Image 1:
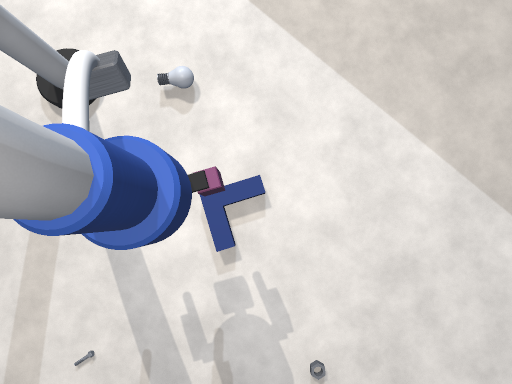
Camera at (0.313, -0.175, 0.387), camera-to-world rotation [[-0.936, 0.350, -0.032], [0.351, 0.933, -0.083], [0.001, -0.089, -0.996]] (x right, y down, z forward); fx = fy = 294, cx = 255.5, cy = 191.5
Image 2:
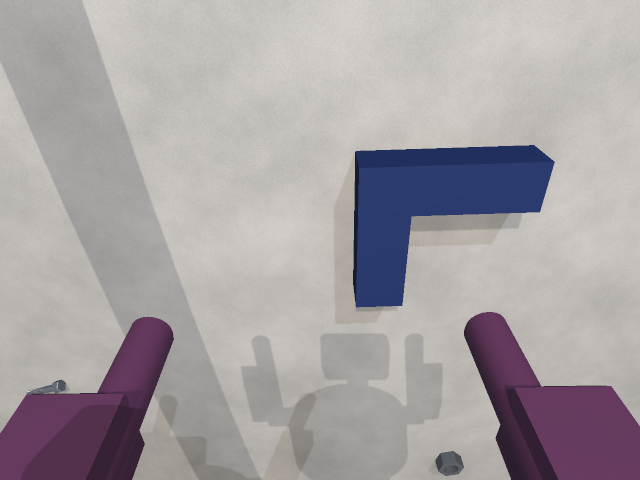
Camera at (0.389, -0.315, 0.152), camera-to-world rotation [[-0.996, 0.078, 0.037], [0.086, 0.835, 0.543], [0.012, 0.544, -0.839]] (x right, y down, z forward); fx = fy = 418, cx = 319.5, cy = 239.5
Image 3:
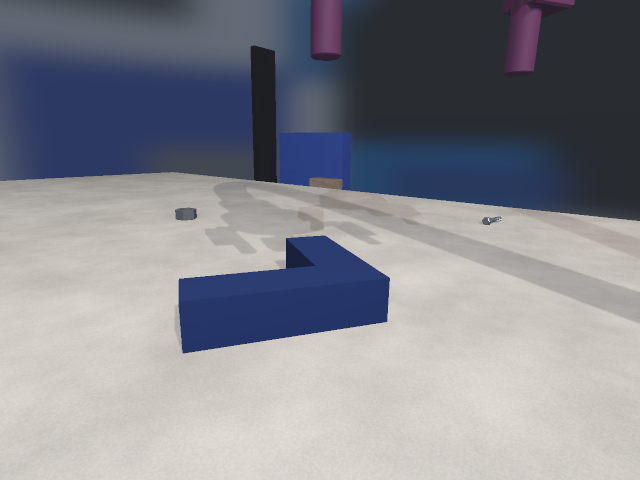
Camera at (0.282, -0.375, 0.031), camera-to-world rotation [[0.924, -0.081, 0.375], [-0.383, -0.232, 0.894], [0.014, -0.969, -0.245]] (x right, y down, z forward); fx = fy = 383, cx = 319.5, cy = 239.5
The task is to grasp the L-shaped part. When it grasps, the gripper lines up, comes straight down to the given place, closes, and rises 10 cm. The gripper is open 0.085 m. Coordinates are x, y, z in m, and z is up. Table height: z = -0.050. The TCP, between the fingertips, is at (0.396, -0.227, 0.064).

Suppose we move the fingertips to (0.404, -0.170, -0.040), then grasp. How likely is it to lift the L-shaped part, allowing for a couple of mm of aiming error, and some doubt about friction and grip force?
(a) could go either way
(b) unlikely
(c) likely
b

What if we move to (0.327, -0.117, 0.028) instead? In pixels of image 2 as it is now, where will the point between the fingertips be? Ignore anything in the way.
(472, 425)

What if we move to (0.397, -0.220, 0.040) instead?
(316, 294)

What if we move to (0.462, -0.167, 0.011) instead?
(191, 349)

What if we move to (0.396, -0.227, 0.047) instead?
(318, 292)

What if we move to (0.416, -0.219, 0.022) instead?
(268, 270)

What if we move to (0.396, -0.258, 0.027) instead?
(309, 177)

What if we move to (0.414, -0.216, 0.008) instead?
(276, 255)

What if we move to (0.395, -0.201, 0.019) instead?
(325, 296)
